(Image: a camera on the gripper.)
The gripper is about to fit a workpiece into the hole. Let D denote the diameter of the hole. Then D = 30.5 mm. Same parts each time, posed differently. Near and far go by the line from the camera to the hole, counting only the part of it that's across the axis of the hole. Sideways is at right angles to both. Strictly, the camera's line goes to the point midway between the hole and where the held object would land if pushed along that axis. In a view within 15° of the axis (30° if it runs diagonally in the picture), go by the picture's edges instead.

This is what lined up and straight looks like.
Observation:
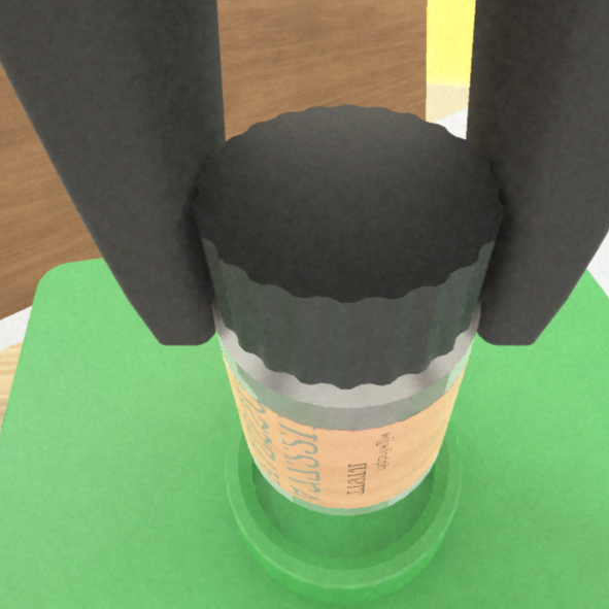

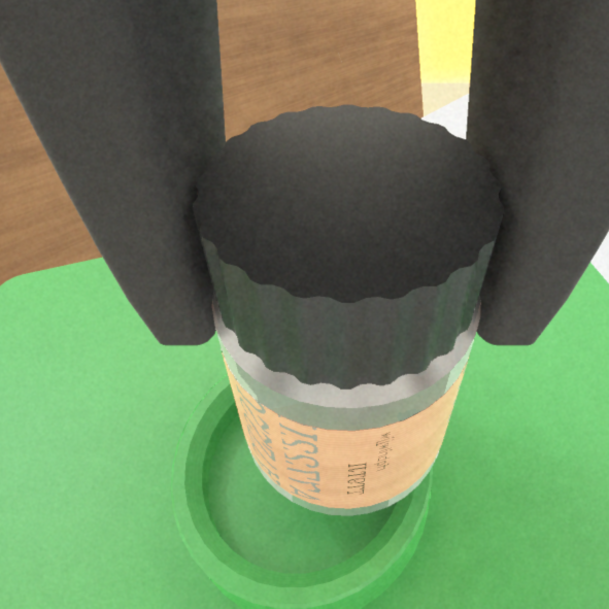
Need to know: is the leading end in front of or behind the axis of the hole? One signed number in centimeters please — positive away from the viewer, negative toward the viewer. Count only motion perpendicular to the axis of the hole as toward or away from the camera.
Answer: +0.23

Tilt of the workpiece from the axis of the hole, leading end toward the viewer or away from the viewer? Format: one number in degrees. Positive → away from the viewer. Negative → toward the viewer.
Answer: +1.3
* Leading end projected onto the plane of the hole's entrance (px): (345, 426)
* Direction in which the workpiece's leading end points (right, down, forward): [0.00, 0.72, 0.70]

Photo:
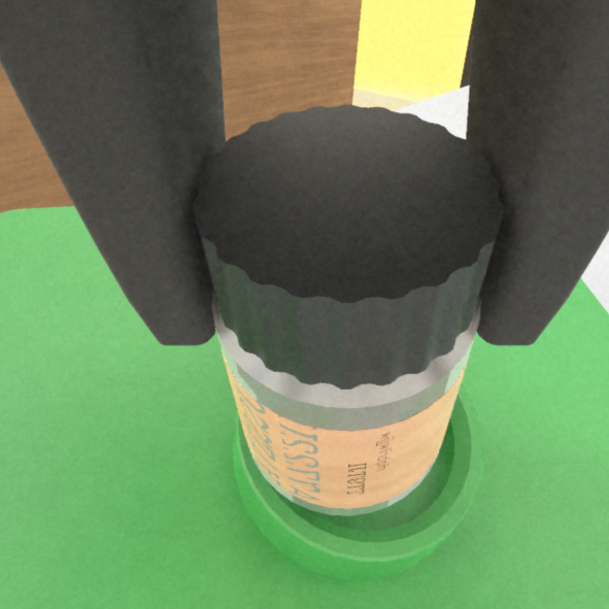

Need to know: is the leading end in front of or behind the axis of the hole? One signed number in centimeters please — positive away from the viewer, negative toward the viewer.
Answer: -0.24

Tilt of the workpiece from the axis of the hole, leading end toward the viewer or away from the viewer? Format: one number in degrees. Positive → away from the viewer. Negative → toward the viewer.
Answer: +4.0
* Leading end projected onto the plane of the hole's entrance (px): (341, 423)
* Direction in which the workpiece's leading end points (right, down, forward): [0.00, 0.72, 0.70]

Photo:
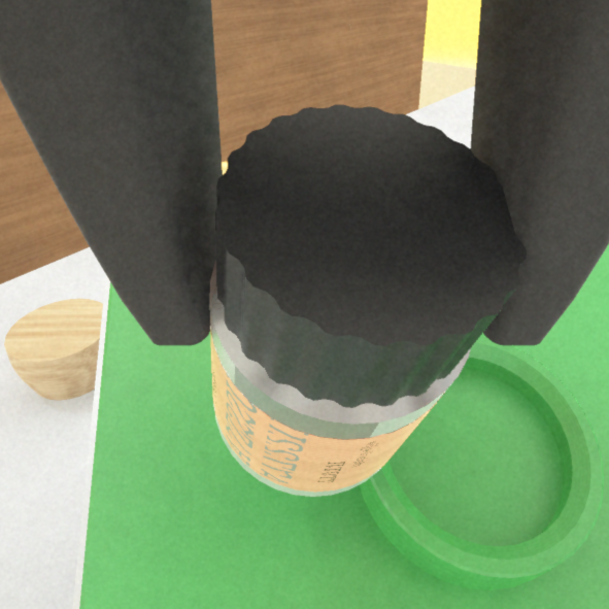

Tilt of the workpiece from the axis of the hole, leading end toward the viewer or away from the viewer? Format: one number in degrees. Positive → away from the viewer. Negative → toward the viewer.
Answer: +1.3
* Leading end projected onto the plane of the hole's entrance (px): (309, 412)
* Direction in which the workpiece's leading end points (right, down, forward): [-0.17, 0.62, 0.77]

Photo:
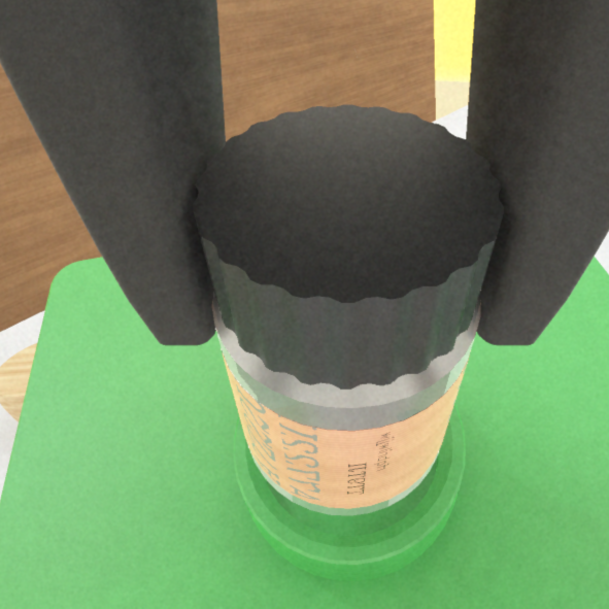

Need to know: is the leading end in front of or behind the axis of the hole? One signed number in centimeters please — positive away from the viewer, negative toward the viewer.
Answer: -0.28

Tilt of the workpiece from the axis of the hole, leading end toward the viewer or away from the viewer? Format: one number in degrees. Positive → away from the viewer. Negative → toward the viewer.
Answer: +0.1
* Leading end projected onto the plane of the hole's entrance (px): (346, 448)
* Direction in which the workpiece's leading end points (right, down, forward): [0.00, 0.72, 0.70]

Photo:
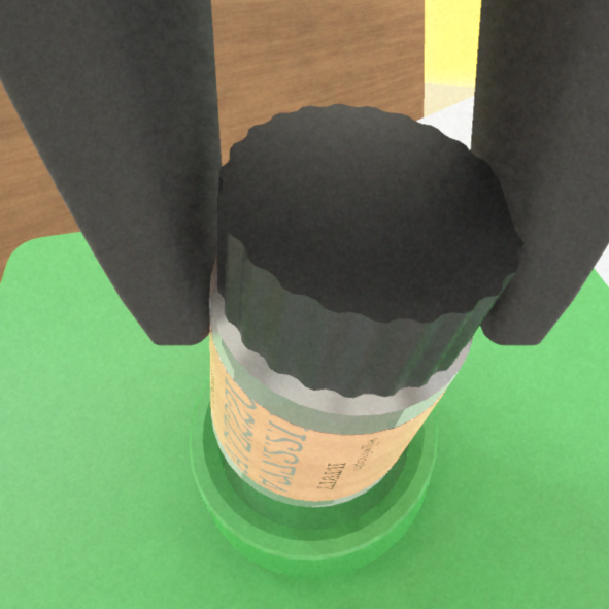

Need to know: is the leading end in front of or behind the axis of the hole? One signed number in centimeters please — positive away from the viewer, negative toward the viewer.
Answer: -0.04

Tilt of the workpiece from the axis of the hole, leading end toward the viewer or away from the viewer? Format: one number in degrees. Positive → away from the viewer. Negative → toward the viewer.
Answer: +4.0
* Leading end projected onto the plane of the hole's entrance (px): (311, 421)
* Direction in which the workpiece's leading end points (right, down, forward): [-0.17, 0.67, 0.72]

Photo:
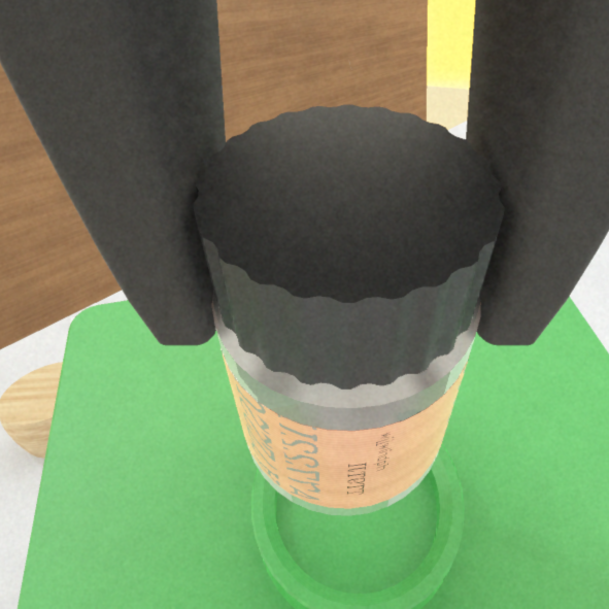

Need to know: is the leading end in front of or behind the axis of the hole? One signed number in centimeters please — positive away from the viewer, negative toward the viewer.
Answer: +0.12

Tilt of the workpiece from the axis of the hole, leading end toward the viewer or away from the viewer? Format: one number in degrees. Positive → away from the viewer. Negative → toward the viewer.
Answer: 0.0
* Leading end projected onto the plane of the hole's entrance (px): (342, 484)
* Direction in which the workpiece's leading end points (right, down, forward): [0.00, 0.72, 0.70]

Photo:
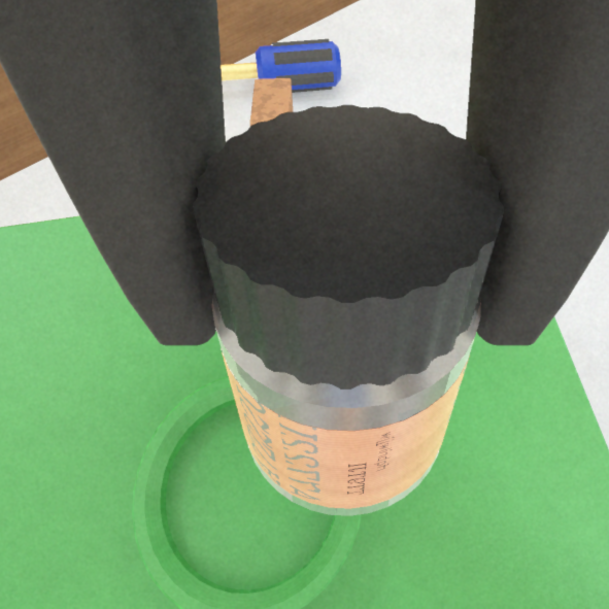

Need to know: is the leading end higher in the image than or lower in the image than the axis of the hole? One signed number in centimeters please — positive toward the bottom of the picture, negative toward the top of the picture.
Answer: -0.91

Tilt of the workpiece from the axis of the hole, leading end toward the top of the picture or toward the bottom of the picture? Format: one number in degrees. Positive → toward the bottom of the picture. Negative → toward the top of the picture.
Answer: +18.6
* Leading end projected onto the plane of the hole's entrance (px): (337, 430)
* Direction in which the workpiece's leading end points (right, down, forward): [0.00, 0.72, 0.70]
